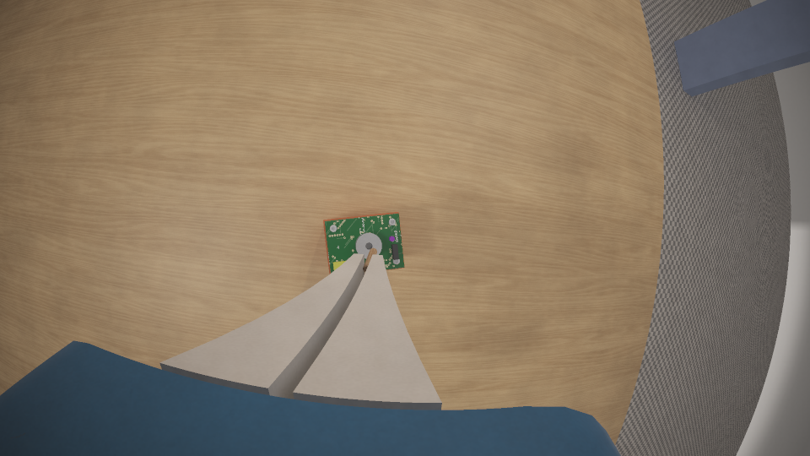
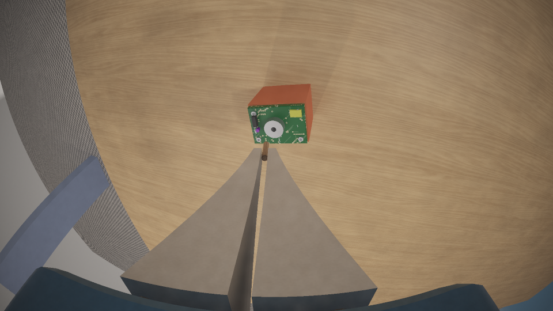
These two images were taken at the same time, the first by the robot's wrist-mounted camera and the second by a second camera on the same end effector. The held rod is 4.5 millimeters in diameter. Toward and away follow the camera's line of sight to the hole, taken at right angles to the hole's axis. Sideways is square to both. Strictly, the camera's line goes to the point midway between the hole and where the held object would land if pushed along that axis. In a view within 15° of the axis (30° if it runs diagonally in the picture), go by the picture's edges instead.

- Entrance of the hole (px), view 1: (369,246)
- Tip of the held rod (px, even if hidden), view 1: (373,251)
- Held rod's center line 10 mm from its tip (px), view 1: (371,256)
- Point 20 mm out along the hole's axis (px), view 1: (372,248)
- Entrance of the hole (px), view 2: (273,129)
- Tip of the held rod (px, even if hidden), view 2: (266,143)
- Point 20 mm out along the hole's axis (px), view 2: (268,141)
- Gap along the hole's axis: 26.4 mm
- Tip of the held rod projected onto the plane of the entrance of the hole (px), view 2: (273,128)
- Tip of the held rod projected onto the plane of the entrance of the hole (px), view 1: (369,248)
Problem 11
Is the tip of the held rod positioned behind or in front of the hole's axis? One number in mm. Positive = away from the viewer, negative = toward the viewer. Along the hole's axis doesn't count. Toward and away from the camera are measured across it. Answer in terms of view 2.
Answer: -1.2
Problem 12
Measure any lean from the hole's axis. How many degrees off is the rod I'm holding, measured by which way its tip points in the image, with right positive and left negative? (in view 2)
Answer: -6°
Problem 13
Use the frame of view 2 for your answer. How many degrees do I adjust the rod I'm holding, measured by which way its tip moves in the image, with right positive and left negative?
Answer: 6°
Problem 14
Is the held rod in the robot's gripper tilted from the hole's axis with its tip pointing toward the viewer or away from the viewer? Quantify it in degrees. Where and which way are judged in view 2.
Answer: Away, 17°
